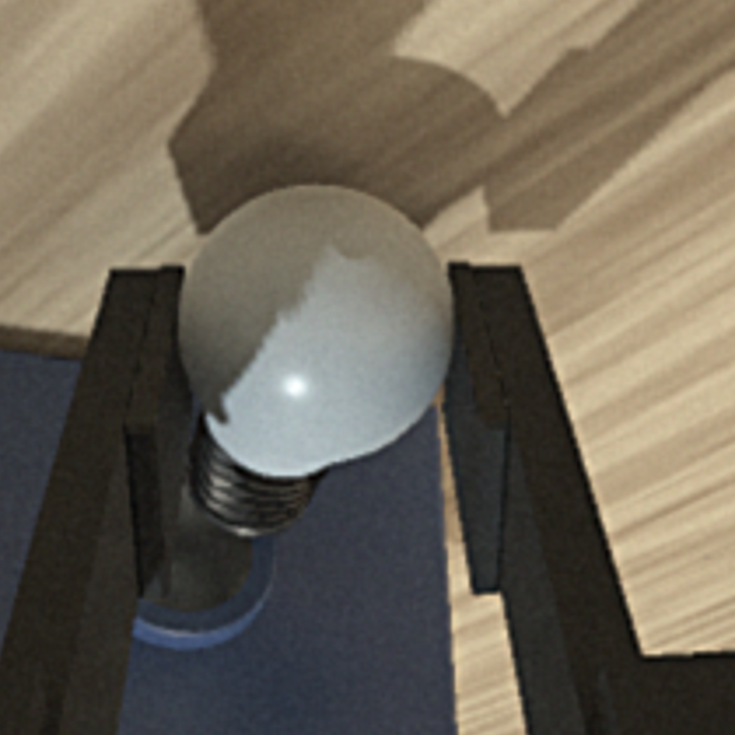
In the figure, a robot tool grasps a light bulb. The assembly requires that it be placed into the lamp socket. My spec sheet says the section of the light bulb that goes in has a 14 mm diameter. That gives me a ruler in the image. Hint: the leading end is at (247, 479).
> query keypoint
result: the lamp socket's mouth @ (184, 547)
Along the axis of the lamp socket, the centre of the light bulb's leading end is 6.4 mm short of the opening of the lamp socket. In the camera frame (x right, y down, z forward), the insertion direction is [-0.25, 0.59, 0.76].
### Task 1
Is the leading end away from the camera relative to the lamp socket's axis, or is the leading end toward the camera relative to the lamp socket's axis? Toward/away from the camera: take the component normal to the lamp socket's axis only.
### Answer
away
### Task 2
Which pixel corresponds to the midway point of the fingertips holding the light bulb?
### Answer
(316, 339)
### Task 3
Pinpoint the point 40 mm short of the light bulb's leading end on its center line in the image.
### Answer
(347, 252)
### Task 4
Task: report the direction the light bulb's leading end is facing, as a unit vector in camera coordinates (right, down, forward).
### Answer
[-0.25, 0.59, 0.77]
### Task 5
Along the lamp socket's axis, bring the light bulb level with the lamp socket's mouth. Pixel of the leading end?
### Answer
(234, 507)
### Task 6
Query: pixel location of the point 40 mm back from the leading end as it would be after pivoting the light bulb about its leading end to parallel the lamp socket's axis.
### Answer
(348, 251)
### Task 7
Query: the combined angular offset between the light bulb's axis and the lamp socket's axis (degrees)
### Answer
0°
